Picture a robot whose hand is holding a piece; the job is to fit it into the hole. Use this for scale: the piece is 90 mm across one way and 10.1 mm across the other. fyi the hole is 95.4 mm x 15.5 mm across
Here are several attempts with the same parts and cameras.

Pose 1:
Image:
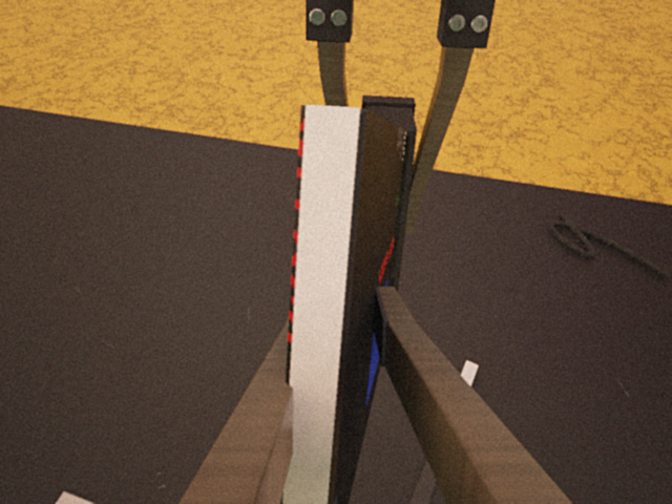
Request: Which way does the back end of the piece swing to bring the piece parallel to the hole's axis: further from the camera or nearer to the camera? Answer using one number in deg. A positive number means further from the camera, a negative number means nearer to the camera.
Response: 18

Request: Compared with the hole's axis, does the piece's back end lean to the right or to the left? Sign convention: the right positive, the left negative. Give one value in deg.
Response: -6
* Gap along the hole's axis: 16.5 mm

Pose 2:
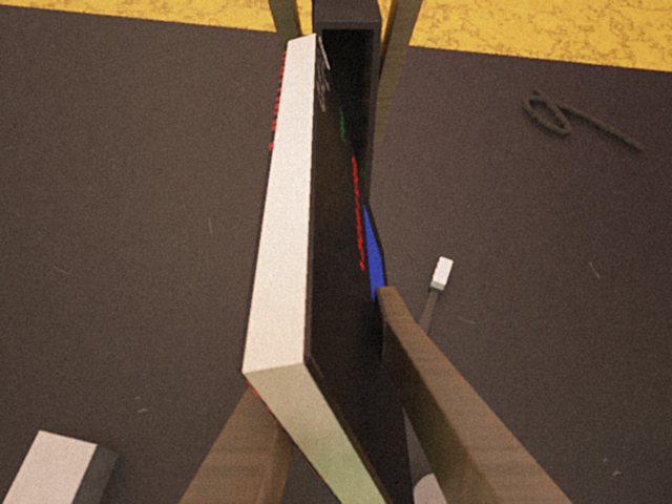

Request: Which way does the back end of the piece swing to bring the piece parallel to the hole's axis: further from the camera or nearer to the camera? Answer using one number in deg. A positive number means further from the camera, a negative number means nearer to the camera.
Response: 0

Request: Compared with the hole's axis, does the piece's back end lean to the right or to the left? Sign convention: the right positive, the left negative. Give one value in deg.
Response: 0
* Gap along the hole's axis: 4.0 mm

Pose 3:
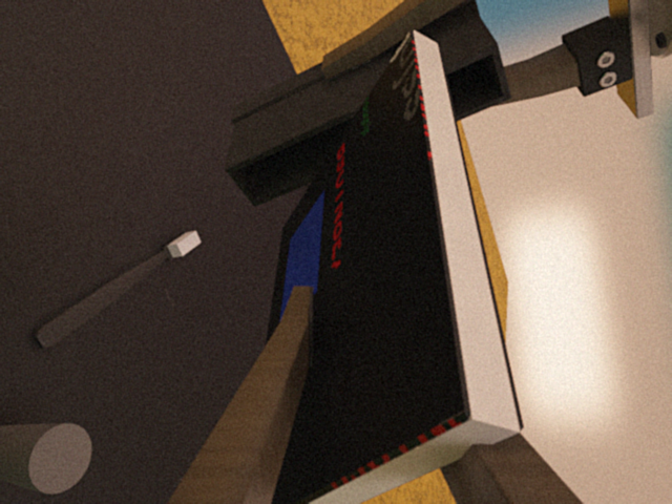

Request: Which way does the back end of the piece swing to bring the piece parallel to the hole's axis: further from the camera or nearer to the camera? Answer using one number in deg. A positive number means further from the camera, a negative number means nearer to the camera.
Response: -5

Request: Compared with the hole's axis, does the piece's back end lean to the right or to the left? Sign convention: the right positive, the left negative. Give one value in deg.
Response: -4
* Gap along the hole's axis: 5.3 mm
